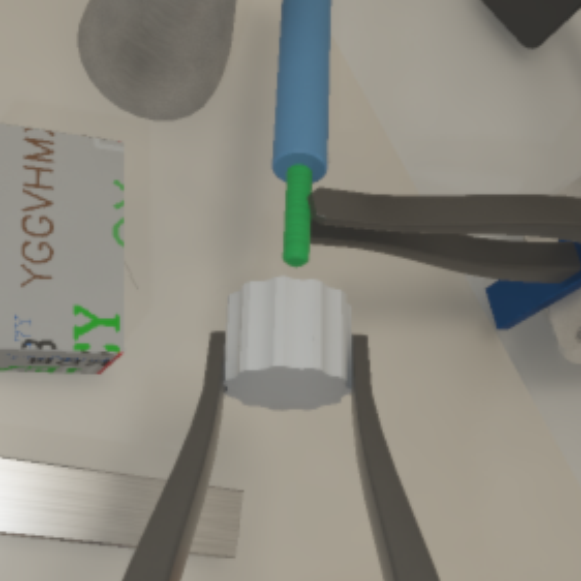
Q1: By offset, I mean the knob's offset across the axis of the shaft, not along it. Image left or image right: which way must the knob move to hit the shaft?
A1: Image right

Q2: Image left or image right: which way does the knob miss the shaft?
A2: Image left

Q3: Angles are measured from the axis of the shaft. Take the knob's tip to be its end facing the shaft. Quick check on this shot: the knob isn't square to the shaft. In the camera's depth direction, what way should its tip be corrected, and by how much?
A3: Away from the camera, 3.8°

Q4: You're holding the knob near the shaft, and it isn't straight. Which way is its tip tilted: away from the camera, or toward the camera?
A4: toward

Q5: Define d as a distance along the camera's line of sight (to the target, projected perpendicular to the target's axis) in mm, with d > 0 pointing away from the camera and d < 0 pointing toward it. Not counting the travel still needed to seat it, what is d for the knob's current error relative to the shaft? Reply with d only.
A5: -14.5

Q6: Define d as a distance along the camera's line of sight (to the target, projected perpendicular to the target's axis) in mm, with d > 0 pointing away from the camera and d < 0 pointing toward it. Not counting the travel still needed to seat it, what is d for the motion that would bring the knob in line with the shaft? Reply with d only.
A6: 14.5

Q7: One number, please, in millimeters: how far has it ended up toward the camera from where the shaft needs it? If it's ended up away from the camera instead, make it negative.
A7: +14.5 mm
